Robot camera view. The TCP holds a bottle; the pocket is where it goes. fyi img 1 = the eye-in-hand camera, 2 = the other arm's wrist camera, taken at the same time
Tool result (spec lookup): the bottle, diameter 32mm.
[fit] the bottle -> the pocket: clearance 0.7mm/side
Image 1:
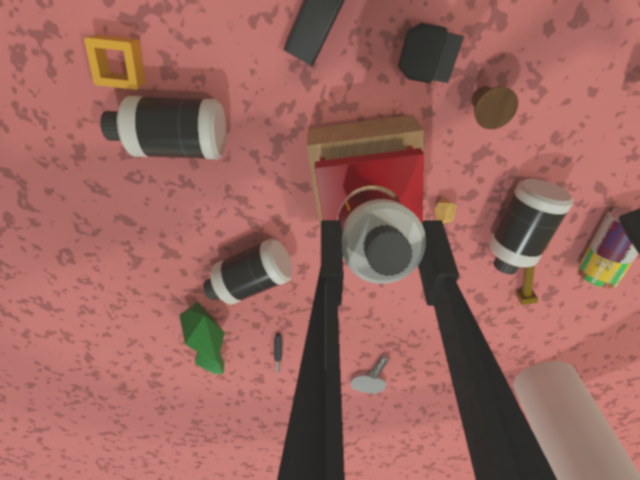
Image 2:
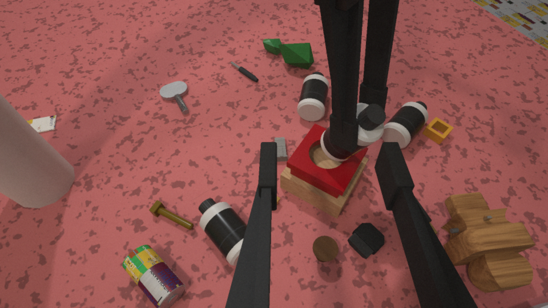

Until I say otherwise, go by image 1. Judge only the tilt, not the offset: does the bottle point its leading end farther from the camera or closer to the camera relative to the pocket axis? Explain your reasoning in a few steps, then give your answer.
Leading end at (368, 219)
50 mm back along its center line: (384, 245)
If it were straight, that would be at (381, 287)
The difference has a component of 35.3 px closer to the camera
At about 1.99 px/mm, that's 35.3 / 1.99 = 17.7 mm
Its back end leans asin(17.7 / 50) = 21° that way, so its leading end points farther from the camera
Final answer: Farther
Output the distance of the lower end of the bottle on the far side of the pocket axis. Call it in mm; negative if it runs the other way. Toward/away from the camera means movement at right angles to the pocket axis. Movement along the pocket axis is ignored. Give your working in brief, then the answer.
Image 1: leading end at (368, 219), pocket at (370, 213)
Image 2: leading end at (336, 144), pocket at (326, 153)
Let g be the gap along the axis, d the offset away from image 1's camera, and s the offset to the right in image 1
s ≈ -1.6 mm
In image 1 it looks 2.9 mm out along the axis: 0.53 g + 0.85 d + 0.01 s = 2.9
In image 2 it looks 6.3 mm across the axis (right is positive): -0.98 d - 0.18 s = 6.3
Solving: g = 15.3 mm, d = -6.1 mm
Final answer: -6.1
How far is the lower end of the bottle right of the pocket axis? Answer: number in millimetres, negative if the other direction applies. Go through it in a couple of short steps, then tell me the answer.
Leading end at (368, 219), pocket at (370, 213)
Gap along the axis ≈ 15.3 mm
Pushed straight in, it lands at (366, 204)
Its miss has a component of 3.0 px left
Scale that way ≈ 1.88 px/mm
Offset = 3.0 / 1.88 = 1.6 mm
Final answer: -1.6
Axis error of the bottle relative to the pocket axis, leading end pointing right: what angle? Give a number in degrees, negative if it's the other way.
-5
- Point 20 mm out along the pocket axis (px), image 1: (375, 234)
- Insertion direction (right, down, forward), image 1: [0.00, -0.58, 0.82]
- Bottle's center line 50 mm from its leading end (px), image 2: (367, 120)
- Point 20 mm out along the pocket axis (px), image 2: (329, 140)
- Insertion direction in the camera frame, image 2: [-0.01, 0.55, 0.84]
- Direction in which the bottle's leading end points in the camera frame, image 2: [-0.29, 0.32, 0.90]
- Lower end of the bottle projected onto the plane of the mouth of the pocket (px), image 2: (333, 154)
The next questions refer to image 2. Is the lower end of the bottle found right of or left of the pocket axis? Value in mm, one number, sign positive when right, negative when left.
6.3
